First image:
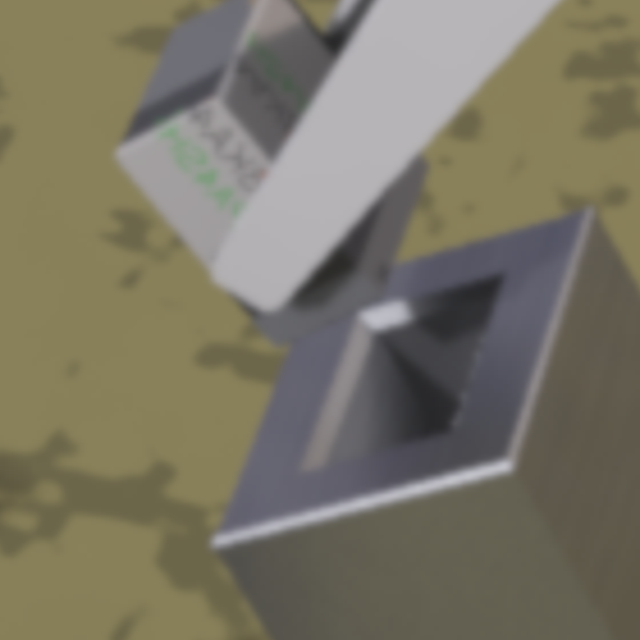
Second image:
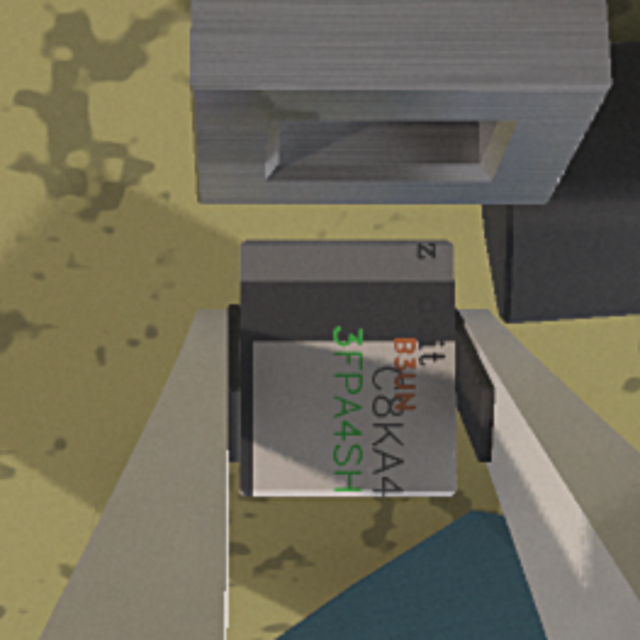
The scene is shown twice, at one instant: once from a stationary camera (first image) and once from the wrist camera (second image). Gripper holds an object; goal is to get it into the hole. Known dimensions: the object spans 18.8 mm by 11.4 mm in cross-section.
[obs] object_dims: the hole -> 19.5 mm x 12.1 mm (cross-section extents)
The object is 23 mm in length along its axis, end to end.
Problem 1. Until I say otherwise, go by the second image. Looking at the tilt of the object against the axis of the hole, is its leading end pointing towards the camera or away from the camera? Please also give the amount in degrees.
10° towards

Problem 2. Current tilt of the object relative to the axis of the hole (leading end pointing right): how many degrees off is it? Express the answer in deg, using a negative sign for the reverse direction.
1

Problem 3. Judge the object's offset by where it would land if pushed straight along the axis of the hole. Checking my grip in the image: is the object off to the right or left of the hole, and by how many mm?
Left, 4.1 mm

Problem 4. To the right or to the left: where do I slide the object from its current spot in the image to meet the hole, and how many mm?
To the right, 4.1 mm

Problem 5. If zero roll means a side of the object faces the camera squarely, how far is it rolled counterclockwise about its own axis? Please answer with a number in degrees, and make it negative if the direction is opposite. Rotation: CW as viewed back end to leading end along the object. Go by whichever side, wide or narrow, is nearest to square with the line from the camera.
-4
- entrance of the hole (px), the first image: (404, 370)
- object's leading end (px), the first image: (356, 259)
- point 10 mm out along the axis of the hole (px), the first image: (350, 278)
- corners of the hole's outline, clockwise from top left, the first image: (368, 318), (491, 283), (443, 425), (315, 459)
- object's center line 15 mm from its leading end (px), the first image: (249, 129)
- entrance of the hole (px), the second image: (385, 152)
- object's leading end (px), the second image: (342, 249)
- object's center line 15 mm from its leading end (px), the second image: (343, 412)
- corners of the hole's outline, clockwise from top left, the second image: (282, 126), (501, 126), (480, 176), (278, 176)
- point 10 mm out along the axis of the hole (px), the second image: (388, 254)
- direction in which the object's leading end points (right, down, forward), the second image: [0.00, -1.00, 0.09]
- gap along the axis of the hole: 9.2 mm
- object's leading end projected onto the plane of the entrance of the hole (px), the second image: (340, 155)
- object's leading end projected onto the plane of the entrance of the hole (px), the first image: (406, 343)

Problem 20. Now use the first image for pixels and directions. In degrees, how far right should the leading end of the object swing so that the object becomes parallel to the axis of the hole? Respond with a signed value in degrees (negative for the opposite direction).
-8
